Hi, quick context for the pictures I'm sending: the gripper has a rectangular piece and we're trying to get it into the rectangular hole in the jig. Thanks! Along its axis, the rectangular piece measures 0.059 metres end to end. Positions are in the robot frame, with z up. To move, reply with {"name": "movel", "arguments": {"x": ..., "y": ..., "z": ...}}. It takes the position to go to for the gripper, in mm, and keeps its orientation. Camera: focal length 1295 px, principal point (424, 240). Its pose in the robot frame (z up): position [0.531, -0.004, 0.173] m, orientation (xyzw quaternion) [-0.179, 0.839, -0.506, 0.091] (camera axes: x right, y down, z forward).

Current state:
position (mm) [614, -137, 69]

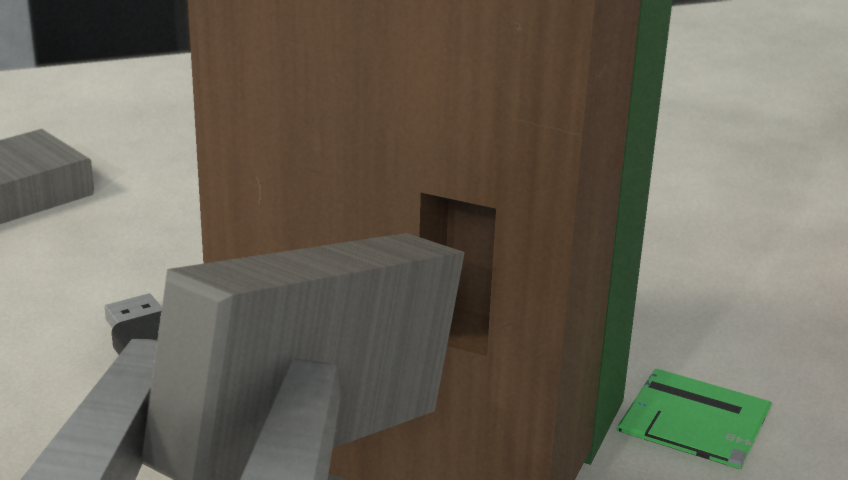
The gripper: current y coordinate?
-137 mm
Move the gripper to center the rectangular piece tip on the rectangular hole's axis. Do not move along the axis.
{"name": "movel", "arguments": {"x": 614, "y": -137, "z": 70}}
